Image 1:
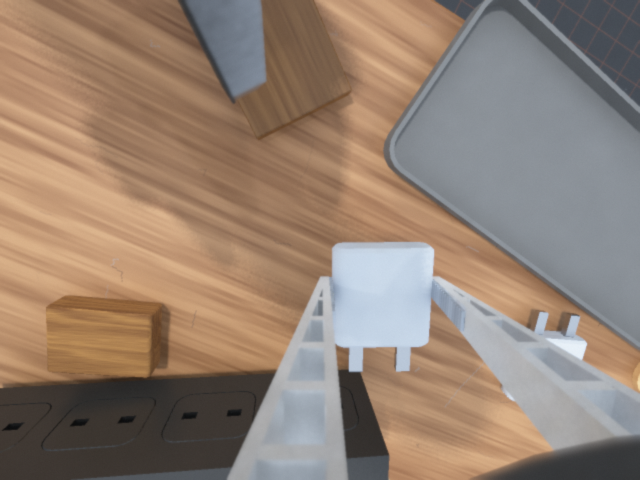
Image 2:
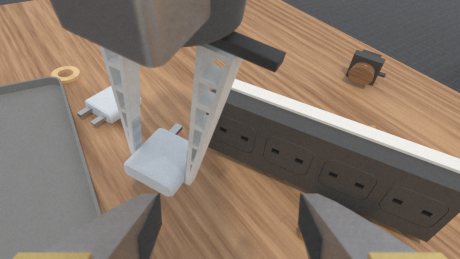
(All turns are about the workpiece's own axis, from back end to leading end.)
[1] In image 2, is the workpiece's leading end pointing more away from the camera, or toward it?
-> Away
